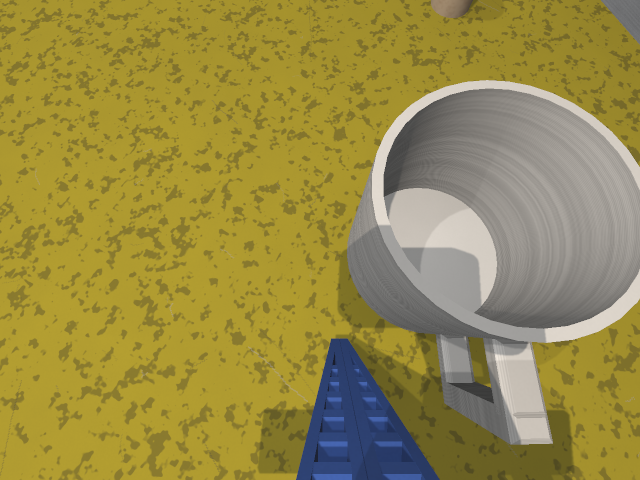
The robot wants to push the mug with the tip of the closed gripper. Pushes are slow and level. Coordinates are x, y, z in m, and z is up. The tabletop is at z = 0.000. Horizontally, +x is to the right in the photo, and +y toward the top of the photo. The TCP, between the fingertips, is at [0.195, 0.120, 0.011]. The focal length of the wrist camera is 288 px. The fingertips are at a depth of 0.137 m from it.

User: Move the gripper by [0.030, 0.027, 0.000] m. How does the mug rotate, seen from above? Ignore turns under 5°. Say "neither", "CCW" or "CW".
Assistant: neither

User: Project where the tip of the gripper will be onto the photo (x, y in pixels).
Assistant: [397, 292]
